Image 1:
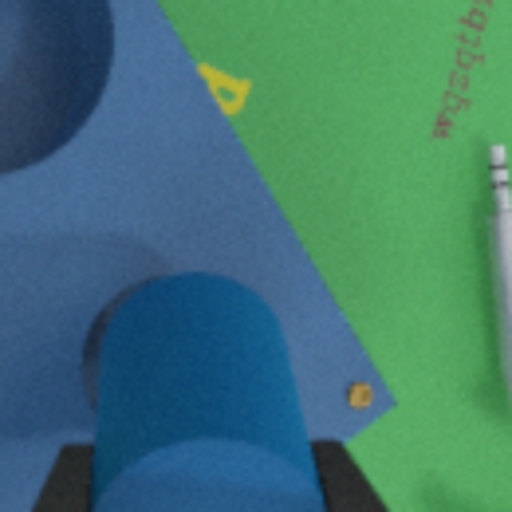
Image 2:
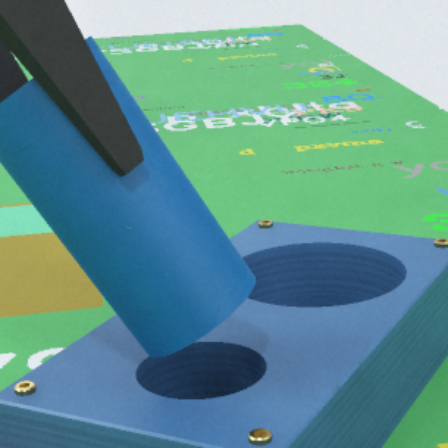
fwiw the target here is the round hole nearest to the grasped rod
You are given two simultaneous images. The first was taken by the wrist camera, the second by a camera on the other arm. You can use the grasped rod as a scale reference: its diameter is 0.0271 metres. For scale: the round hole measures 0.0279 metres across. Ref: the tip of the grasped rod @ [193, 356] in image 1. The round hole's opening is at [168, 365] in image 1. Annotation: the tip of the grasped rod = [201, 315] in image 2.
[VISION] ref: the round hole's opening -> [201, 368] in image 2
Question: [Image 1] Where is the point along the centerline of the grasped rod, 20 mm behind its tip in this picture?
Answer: [198, 415]
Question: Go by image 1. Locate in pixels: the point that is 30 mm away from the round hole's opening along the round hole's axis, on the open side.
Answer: [245, 362]
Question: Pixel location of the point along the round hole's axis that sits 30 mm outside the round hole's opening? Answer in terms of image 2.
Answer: [189, 229]
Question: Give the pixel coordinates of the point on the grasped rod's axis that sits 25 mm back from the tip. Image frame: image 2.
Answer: [127, 213]
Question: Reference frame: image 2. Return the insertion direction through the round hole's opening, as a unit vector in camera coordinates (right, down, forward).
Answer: [0.04, 0.85, 0.53]
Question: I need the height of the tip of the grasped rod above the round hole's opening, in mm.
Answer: 11.7
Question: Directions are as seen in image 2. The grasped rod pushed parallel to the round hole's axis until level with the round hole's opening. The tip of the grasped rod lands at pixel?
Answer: [205, 367]
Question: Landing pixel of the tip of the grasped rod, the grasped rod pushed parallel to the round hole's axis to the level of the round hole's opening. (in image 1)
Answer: [166, 358]
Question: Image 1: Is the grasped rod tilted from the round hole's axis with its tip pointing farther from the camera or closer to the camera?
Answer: farther
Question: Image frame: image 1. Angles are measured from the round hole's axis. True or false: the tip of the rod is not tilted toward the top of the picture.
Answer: False
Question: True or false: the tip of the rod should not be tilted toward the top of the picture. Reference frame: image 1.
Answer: True
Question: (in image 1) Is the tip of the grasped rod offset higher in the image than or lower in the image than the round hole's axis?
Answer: higher
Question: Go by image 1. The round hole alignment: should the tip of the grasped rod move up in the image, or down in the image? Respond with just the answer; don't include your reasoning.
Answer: down
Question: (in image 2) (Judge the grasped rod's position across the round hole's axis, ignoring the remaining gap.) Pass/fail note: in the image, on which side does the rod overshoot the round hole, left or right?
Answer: Right
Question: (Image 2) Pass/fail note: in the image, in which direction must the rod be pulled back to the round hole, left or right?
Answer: Left
